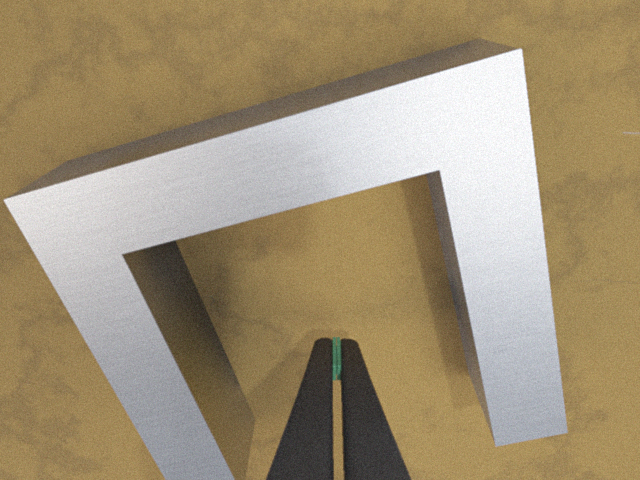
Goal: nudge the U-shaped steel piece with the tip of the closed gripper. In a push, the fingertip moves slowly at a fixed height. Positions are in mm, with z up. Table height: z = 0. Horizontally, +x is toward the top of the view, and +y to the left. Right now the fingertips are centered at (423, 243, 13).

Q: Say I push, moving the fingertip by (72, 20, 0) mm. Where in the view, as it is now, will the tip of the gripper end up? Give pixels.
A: (266, 122)

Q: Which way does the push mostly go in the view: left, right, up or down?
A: up

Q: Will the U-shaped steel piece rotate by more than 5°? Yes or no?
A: No

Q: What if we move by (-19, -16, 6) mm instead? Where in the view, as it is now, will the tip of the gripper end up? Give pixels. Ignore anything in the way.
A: (383, 402)
